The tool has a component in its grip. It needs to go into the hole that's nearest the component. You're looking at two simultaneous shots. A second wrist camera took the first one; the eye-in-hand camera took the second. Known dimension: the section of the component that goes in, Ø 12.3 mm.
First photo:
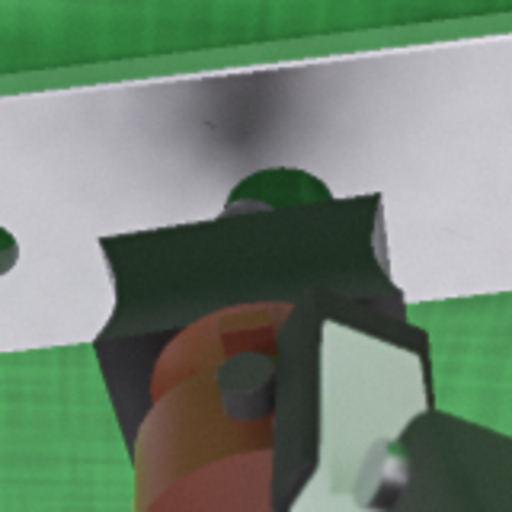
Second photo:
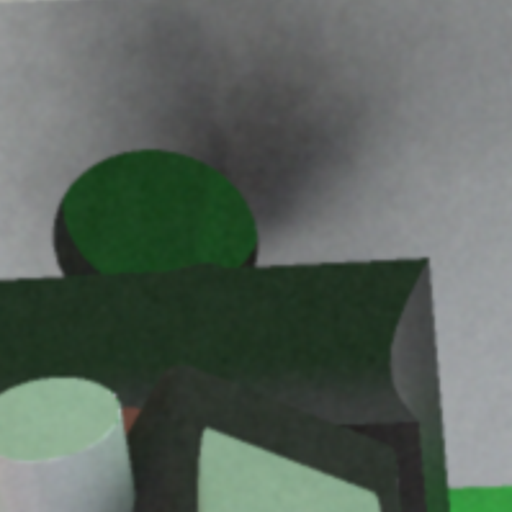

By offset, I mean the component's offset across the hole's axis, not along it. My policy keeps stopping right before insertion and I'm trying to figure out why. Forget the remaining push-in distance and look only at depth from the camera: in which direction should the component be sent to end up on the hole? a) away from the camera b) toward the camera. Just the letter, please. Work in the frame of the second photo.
b
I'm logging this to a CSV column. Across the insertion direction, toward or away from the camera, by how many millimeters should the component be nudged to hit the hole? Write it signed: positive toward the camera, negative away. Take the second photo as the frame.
1.6
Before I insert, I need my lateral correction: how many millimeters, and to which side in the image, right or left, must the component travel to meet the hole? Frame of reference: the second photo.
4.4 mm, left
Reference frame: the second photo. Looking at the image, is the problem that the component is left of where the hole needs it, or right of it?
It's right of it.
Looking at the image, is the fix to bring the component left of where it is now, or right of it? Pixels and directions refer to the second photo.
The fix is to bring it left.
